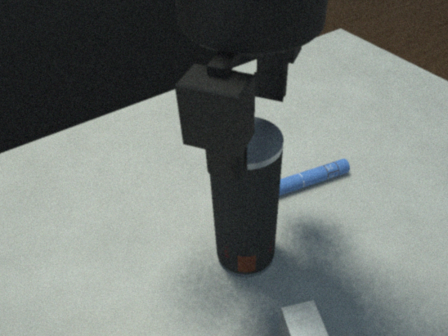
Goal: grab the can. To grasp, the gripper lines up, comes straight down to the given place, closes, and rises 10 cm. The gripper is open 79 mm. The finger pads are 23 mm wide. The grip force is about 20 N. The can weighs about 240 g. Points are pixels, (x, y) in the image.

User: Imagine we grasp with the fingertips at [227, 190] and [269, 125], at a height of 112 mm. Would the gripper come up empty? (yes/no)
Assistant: no
